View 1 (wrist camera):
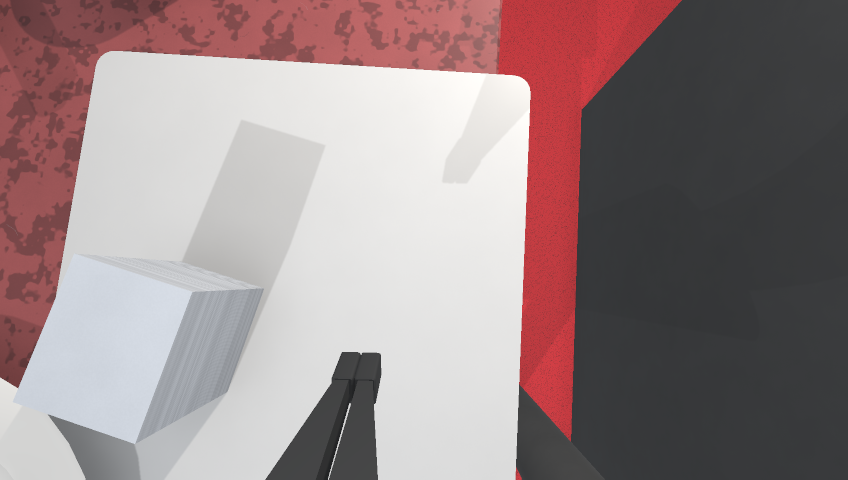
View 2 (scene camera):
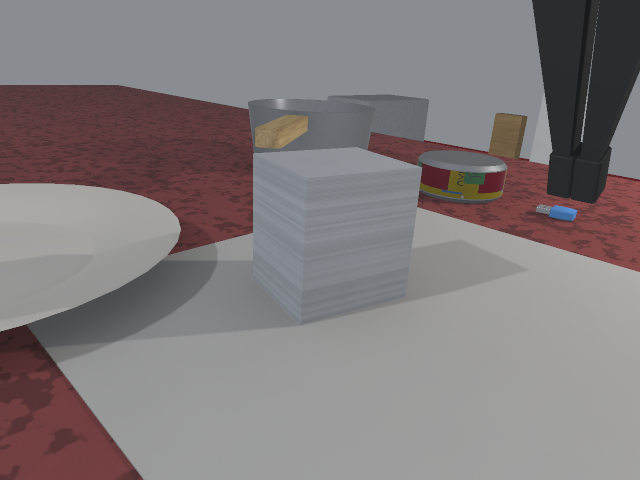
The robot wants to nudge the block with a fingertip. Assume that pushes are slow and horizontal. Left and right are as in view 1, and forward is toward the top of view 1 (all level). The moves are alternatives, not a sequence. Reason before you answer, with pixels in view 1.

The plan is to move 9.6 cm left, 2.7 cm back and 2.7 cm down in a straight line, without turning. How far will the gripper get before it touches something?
Path of the gripper's tip: (361, 364) to (164, 410)
Height above the table: 8.2 cm to 5.4 cm
After 9.0 cm, a finger hits the block at (168, 396).
Answer: About 9.0 cm

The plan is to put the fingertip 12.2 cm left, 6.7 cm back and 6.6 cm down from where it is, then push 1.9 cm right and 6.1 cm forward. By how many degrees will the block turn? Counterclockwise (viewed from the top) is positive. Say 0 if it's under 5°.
Center of mass: (163, 334)
Path: (161, 460) to (202, 349)
Looking along the push, its line passes 1.2 cm right of the center of mass.
Pushing on the right turns it counterclockwise.
Answer: 20
